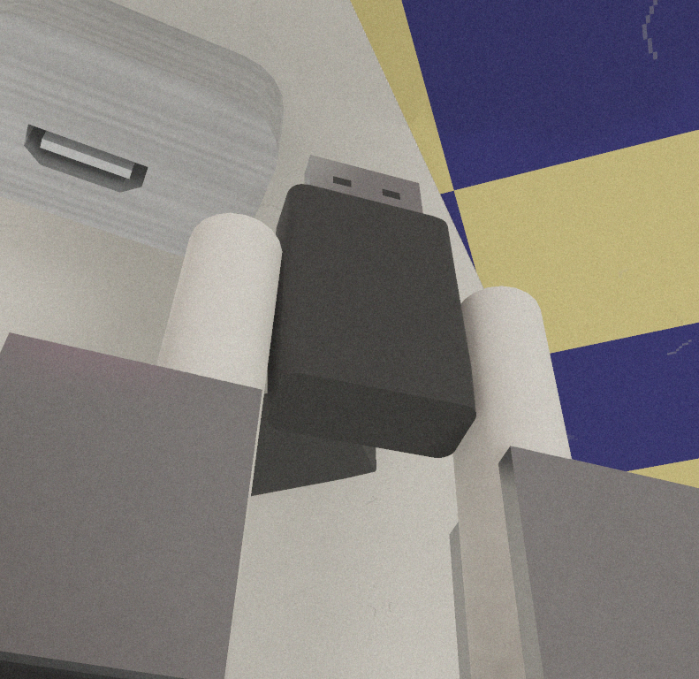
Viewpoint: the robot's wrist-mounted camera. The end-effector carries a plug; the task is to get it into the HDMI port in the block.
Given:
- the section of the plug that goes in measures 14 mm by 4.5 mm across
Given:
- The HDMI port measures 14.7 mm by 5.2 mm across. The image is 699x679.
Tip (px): (359, 182)
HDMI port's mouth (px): (84, 162)
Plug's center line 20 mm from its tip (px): (365, 288)
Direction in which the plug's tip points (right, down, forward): [-0.04, -0.70, 0.71]
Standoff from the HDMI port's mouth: 2.9 mm
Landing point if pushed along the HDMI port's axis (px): (360, 169)
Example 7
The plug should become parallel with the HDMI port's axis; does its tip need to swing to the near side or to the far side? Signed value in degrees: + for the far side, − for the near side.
0
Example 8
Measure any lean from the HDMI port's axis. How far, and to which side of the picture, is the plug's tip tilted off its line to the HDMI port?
2° to the left
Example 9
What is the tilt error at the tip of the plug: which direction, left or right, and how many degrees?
Left, 2°
